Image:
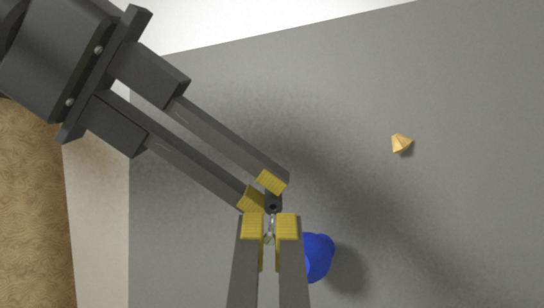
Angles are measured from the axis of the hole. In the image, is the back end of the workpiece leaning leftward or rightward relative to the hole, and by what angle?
Leftward, 4°

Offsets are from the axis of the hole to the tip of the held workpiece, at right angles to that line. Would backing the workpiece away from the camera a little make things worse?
No

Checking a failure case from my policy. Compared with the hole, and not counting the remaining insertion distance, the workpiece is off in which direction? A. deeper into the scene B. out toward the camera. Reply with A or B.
B
